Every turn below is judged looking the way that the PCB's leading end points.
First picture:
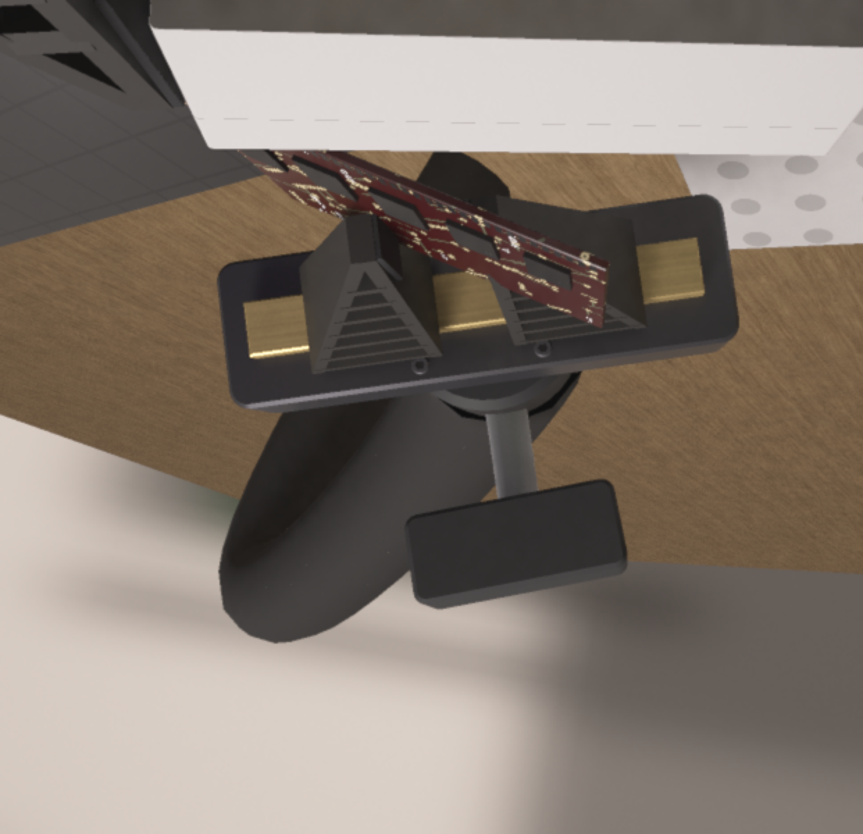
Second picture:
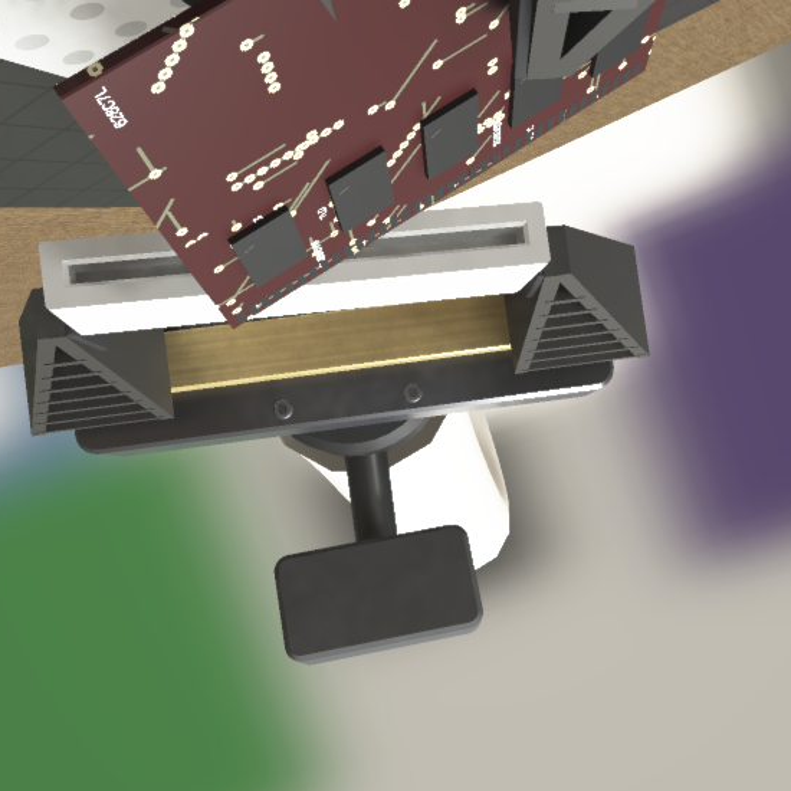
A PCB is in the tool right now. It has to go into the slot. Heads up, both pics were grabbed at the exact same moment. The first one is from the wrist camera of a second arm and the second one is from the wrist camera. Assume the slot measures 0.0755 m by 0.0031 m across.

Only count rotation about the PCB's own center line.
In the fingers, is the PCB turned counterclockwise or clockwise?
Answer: Counterclockwise
